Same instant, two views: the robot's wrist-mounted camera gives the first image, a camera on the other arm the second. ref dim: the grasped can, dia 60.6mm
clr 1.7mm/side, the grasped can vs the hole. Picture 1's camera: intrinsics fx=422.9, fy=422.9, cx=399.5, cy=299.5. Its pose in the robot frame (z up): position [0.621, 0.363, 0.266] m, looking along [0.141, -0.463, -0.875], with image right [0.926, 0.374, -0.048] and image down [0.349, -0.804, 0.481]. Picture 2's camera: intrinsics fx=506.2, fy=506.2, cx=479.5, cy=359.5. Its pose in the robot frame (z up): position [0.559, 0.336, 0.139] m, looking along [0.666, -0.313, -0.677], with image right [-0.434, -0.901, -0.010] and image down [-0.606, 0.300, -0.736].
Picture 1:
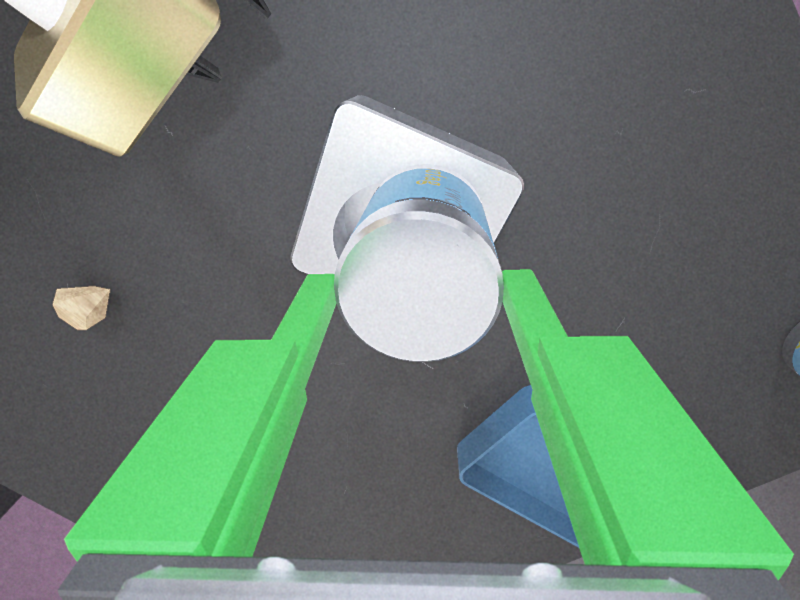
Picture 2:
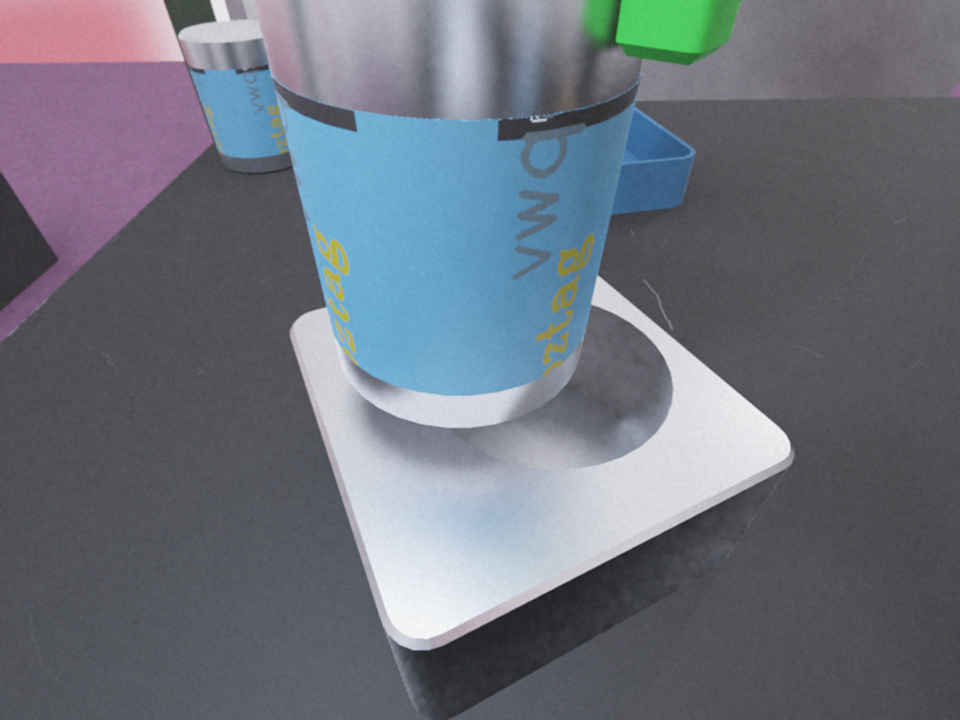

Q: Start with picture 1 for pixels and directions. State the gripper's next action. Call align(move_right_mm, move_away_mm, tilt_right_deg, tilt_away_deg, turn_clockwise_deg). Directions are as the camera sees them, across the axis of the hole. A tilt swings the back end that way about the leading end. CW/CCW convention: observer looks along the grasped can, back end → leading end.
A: align(-17.4, 14.3, 2, 0, 0)
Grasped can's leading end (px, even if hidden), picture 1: [425, 223]
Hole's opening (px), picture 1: [390, 241]
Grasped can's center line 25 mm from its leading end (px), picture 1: [423, 240]
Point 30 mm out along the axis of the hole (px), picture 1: [386, 263]
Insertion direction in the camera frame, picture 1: [0.05, -0.48, 0.88]
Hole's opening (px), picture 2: [546, 367]
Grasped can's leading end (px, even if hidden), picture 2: [460, 339]
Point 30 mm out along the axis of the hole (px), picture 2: [556, 269]
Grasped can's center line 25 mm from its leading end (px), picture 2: [459, 254]
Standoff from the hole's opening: 7 mm
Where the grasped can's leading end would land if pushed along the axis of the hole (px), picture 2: [461, 360]
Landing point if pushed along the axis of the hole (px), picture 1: [425, 218]

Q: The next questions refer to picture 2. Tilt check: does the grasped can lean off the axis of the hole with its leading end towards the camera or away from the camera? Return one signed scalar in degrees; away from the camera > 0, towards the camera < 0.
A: 1
